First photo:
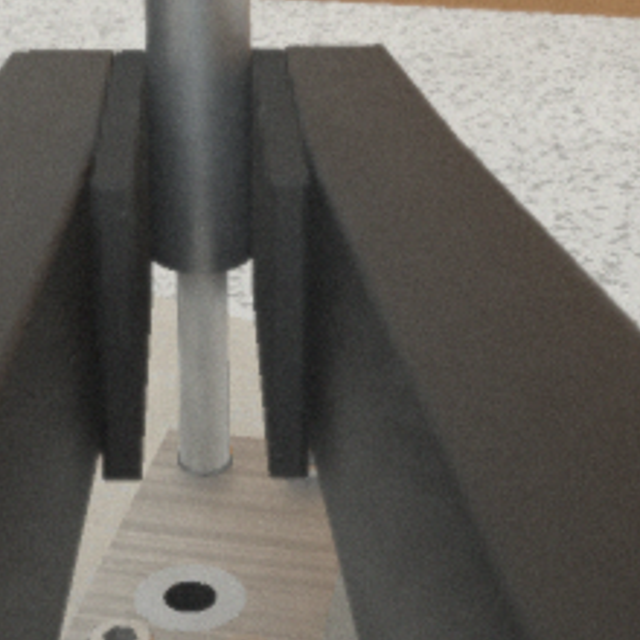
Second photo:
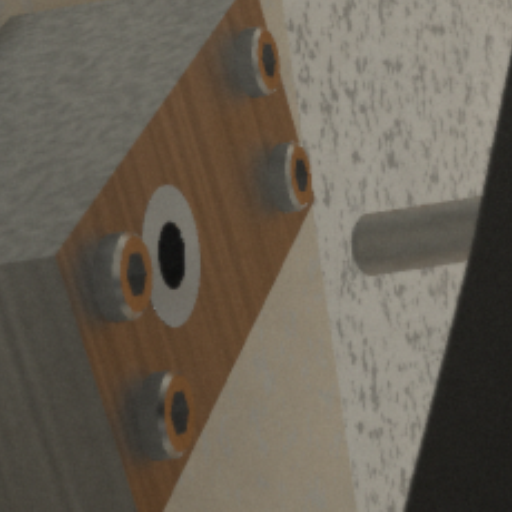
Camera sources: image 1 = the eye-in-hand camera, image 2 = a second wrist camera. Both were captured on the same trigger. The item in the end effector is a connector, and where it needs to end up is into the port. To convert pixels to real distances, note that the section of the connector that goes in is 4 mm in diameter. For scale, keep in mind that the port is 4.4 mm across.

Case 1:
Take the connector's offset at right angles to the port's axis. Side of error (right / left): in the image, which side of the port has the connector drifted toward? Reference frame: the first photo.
Right
